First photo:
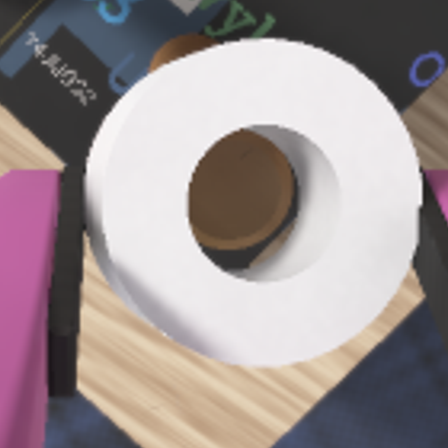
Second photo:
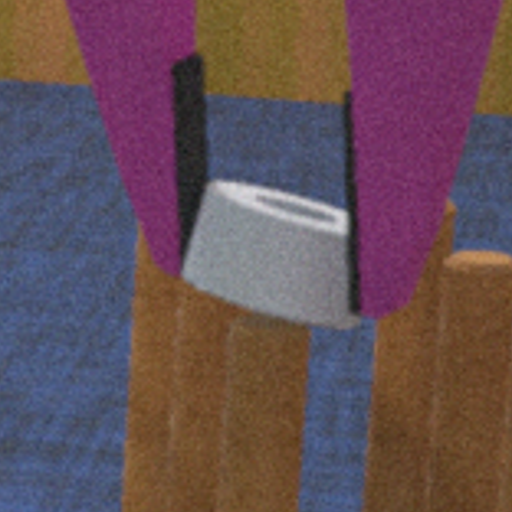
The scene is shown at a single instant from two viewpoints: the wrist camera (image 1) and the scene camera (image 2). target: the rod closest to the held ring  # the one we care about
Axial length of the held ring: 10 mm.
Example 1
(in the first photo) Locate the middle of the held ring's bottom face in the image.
(229, 199)
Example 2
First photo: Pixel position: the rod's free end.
(230, 190)
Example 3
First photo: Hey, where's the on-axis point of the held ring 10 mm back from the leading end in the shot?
(264, 203)
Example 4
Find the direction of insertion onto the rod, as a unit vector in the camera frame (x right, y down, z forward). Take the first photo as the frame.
[-0.01, -0.25, 0.97]
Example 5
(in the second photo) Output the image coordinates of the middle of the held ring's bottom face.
(270, 300)
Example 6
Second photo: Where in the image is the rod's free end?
(270, 321)
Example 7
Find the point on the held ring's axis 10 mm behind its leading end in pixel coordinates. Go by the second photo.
(297, 209)
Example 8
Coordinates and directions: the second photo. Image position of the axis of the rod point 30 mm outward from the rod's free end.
(290, 39)
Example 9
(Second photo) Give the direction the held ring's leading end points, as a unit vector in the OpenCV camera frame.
[-0.26, 0.94, 0.22]
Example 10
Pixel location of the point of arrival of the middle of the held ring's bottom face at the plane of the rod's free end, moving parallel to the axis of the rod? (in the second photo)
(268, 321)
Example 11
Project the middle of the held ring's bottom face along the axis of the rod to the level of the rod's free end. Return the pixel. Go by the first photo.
(227, 192)
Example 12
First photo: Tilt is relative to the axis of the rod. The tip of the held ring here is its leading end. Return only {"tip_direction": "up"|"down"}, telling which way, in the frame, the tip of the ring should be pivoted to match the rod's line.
{"tip_direction": "up"}
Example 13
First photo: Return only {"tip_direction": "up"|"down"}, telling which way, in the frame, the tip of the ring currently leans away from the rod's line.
{"tip_direction": "down"}
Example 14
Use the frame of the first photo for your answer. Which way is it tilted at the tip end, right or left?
left
